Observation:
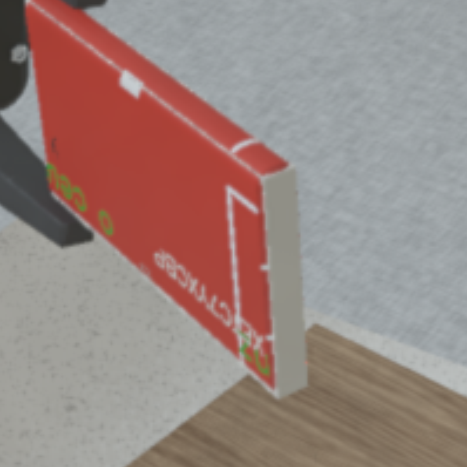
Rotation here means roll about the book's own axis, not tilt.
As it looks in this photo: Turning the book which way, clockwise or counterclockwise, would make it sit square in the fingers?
Clockwise

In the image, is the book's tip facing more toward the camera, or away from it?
Toward

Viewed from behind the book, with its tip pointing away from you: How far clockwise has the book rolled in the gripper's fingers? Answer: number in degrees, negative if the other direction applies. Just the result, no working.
10
